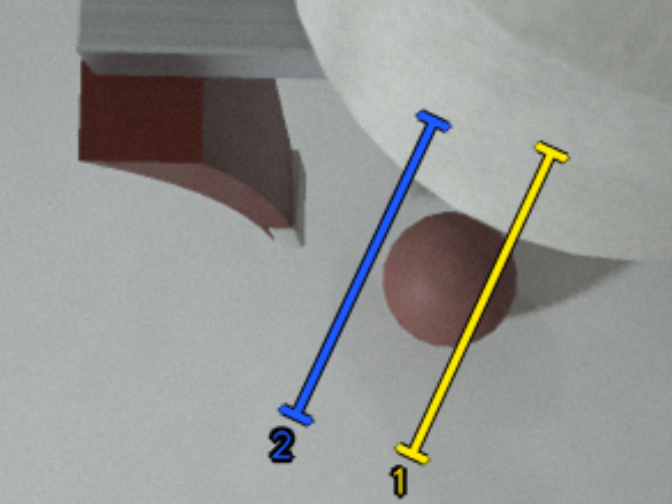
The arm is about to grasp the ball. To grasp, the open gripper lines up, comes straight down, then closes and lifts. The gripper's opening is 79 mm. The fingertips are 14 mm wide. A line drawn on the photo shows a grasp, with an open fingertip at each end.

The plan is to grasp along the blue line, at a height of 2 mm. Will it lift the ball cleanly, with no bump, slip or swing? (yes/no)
no
